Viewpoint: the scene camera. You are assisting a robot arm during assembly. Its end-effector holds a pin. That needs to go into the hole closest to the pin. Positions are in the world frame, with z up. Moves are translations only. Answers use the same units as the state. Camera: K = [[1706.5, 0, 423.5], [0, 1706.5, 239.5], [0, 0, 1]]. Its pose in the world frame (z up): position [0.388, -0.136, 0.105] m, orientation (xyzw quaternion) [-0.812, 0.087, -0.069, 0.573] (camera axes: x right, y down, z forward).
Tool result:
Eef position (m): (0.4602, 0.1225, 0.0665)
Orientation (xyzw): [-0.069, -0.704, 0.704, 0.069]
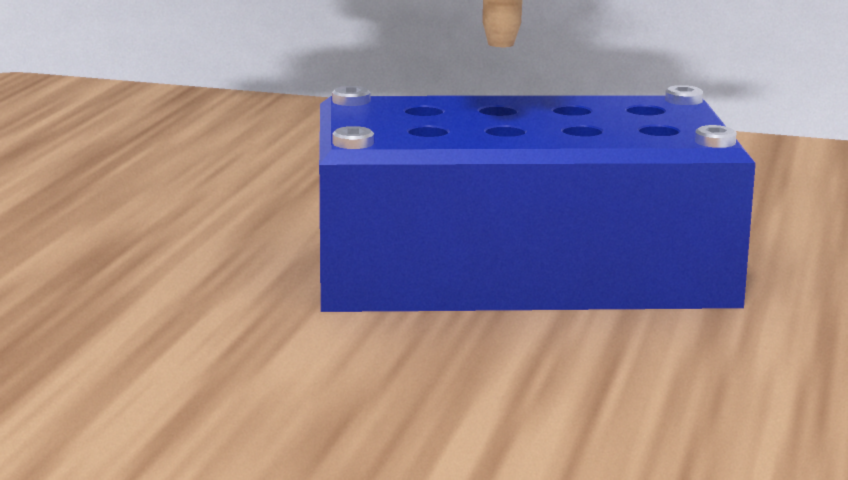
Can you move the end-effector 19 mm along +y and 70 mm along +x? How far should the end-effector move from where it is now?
(0.0700, 0.0190, 0.0000)
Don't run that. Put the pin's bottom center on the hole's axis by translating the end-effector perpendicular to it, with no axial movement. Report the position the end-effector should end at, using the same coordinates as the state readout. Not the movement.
(0.4615, 0.1228, 0.0665)
